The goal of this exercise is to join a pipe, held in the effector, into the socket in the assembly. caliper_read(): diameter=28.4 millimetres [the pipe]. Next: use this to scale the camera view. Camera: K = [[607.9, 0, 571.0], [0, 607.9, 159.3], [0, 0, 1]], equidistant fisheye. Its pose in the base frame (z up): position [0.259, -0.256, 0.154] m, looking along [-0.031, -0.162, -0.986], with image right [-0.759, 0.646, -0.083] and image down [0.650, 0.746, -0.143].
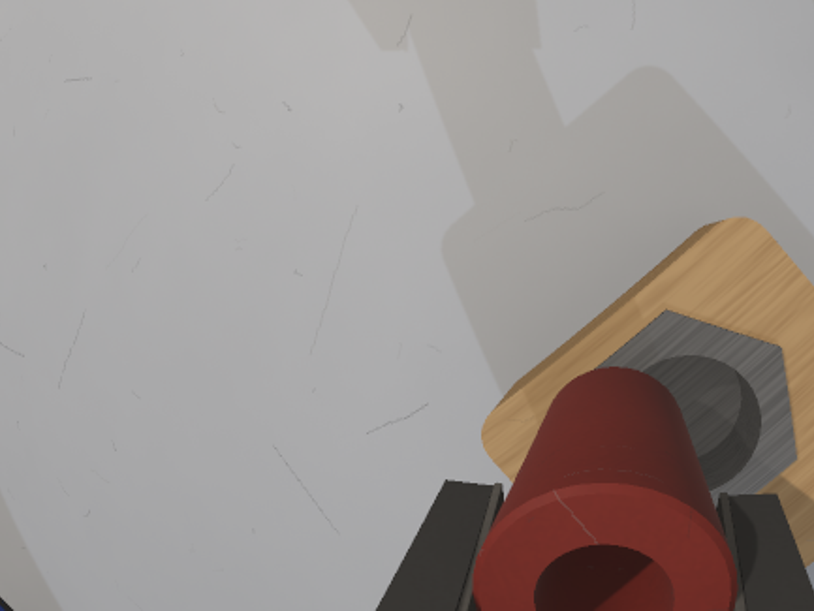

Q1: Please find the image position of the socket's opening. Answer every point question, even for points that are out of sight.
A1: (687, 428)

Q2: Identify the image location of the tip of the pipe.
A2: (614, 433)

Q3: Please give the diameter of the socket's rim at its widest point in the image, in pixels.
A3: 152 px

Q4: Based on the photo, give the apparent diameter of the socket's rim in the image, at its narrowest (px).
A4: 138 px

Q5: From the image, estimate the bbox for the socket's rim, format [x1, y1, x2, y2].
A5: [611, 355, 761, 495]

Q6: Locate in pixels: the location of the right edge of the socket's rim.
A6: (760, 413)

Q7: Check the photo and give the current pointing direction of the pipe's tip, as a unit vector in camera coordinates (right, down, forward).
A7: [0.08, 0.14, 0.99]

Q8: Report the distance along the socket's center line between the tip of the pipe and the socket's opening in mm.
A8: 2.2 mm

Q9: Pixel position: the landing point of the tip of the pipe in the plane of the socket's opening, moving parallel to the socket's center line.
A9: (614, 430)

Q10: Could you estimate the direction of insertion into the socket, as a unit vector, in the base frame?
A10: [0.00, 0.00, -1.00]

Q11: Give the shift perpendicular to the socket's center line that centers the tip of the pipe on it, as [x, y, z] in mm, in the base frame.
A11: [-11.6, 9.4, 0.0]

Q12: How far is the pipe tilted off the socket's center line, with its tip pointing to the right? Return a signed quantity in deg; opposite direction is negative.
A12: 0

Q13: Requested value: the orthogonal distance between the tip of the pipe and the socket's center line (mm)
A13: 14.9 mm
